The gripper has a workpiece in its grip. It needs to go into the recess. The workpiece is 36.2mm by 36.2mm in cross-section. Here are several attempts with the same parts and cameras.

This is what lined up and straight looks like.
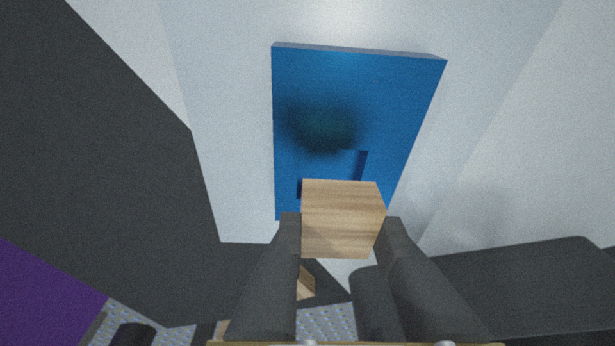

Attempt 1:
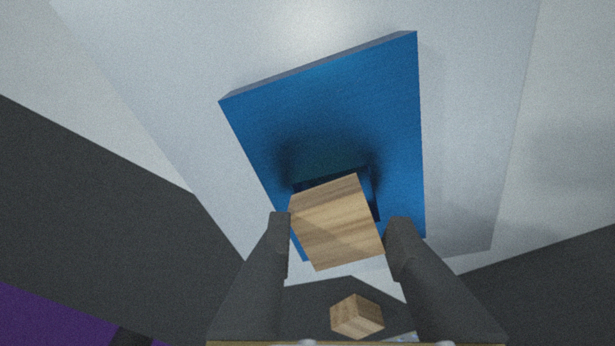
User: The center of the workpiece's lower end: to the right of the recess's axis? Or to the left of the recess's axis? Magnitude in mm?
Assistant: Left, 2.7 mm
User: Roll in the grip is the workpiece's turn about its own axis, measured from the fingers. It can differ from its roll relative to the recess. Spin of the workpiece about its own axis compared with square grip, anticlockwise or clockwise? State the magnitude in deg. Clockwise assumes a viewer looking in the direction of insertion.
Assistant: Anticlockwise, 27°
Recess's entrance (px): [338, 204]

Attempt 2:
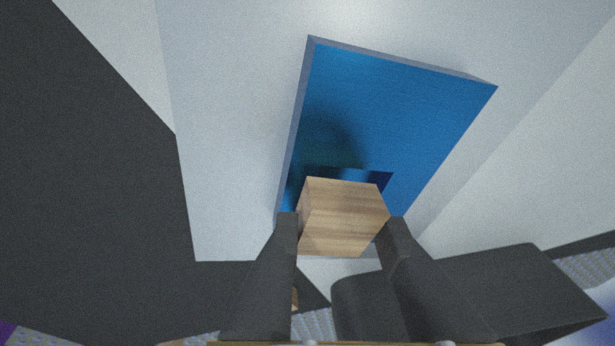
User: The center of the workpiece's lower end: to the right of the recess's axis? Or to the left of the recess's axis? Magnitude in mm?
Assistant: Left, 8.8 mm
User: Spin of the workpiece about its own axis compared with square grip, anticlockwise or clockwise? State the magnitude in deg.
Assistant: Clockwise, 10°
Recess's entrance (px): [345, 197]
